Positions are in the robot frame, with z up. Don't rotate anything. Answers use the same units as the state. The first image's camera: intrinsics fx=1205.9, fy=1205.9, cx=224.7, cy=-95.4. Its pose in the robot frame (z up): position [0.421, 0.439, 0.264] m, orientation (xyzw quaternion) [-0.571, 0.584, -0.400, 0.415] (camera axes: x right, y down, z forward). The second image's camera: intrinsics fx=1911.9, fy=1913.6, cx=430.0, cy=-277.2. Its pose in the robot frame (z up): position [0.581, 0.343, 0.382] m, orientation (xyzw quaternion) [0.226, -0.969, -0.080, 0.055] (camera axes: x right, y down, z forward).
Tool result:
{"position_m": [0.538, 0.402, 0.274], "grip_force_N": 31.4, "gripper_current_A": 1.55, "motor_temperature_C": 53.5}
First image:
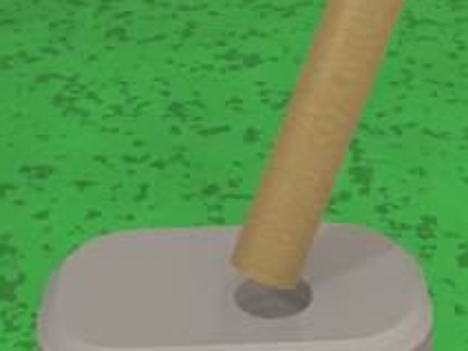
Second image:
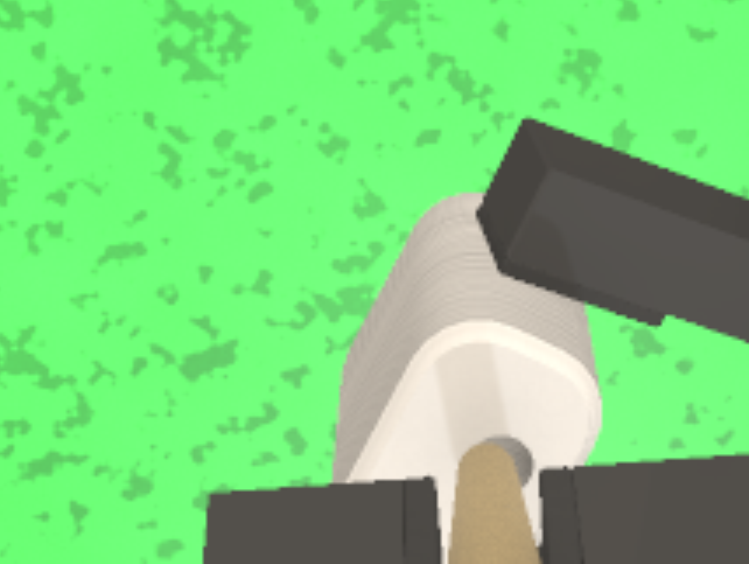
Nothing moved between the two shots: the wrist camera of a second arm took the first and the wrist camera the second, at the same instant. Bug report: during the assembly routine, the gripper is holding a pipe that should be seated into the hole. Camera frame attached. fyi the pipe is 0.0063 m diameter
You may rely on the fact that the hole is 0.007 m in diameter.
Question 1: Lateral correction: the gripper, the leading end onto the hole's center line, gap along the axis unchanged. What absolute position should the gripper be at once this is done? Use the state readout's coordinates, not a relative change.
[0.537, 0.401, 0.274]

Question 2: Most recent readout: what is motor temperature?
53.5 C
